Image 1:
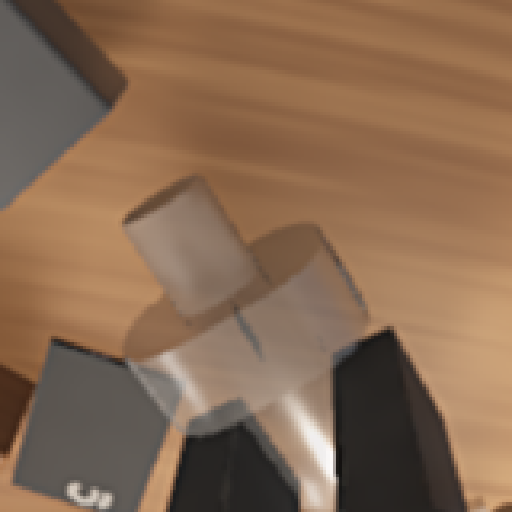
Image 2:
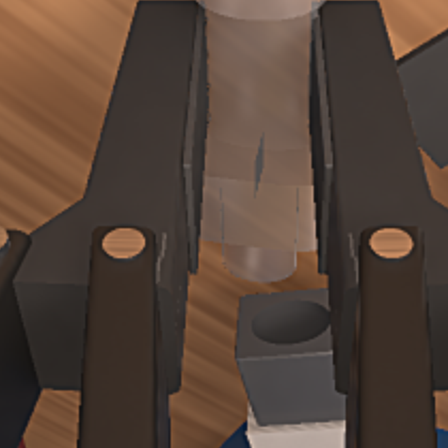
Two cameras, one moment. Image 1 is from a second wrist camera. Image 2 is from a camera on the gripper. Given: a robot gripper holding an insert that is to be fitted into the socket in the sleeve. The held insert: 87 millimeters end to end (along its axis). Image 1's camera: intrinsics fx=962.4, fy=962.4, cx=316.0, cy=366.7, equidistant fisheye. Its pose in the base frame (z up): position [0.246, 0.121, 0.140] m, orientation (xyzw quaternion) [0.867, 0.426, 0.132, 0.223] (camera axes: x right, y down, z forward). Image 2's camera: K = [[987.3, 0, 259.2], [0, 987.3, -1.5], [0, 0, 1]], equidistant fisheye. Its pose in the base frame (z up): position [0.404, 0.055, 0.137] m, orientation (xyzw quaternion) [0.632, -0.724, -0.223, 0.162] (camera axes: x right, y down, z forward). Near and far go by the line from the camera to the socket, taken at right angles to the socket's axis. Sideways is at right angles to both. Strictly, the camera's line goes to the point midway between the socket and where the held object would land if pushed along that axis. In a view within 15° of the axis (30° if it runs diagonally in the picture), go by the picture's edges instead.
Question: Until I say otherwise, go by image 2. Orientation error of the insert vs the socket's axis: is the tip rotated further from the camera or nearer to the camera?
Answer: Further

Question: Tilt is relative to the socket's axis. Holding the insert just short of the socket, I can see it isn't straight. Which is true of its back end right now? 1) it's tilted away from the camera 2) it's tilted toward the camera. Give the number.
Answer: 2

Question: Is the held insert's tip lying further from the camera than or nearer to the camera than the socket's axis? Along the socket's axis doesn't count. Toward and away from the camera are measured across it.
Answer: Further

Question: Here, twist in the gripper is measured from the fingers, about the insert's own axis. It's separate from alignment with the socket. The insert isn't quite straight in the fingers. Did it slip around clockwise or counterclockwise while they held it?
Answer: It slipped around clockwise, 10 degrees.

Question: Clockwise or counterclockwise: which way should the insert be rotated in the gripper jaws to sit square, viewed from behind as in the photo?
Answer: Counterclockwise

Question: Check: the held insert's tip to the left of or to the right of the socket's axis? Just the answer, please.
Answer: Left

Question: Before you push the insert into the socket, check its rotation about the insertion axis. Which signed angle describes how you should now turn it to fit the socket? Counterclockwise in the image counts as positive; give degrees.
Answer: +7°

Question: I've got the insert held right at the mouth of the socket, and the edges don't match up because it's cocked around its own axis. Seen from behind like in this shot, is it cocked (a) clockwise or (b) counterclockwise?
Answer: a

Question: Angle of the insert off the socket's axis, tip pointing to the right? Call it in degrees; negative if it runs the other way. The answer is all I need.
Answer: -10

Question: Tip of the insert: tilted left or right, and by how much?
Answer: Left by 10°
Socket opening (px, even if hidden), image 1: (67, 145)
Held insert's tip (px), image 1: (159, 199)
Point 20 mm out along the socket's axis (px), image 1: (165, 247)
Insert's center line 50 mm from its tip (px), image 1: (329, 454)
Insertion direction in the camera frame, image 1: [-0.63, -0.66, -0.41]
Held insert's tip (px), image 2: (259, 264)
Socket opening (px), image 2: (290, 322)
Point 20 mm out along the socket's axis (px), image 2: (273, 251)
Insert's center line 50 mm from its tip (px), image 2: (259, 37)
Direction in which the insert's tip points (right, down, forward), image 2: [0.00, 0.85, 0.52]
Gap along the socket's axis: 15 mm
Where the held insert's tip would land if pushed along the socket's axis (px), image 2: (272, 314)
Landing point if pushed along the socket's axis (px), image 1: (88, 123)

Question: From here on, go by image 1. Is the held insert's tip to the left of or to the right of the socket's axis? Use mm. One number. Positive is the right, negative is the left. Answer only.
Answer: +4

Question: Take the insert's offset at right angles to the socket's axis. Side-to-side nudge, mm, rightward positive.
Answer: -4 mm
